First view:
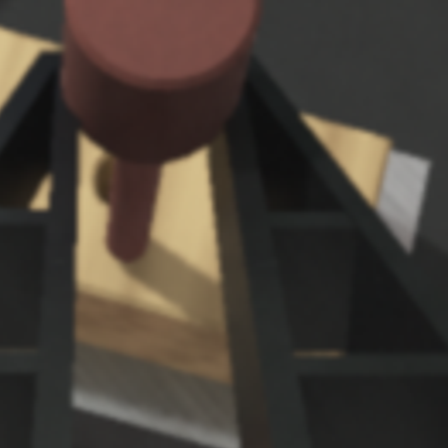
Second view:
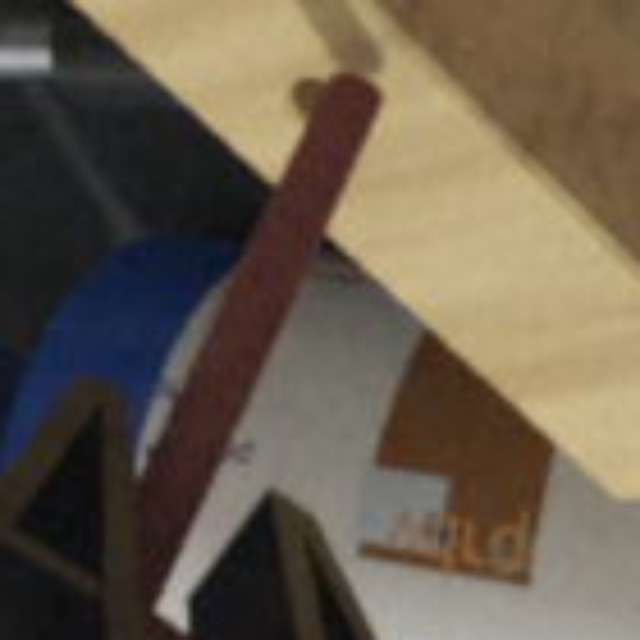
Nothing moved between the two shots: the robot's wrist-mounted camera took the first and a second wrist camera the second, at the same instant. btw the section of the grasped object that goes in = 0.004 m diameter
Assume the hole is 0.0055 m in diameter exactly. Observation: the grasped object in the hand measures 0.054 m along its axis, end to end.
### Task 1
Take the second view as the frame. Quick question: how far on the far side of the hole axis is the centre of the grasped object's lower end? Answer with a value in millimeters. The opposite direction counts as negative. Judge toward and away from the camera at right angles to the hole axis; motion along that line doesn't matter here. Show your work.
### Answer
The second view: leading end at (354, 91), hole at (324, 108)
The first view: leading end at (127, 240), hole at (123, 179)
Let g be the gap along the axis, d the offset away from the second view's camera, and s the offset to the right in the second view
s ≈ 1.4 mm
In the second view it looks -1.8 mm out along the axis: 0.84 g + 0.55 d = -1.8
In the first view it looks -5.3 mm out along the axis: 0.31 g + 0.88 d - 0.35 s = -5.3
Solving: g = 1.9 mm, d = -6.1 mm
Final answer: -6.1
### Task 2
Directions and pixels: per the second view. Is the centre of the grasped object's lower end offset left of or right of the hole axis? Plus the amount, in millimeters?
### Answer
right, 1.4 mm
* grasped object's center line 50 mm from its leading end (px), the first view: (160, 19)
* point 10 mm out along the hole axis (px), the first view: (128, 143)
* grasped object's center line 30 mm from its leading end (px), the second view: (171, 489)
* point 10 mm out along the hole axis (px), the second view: (269, 225)
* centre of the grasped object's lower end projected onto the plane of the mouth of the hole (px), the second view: (364, 70)
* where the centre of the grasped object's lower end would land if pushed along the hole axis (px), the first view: (126, 246)
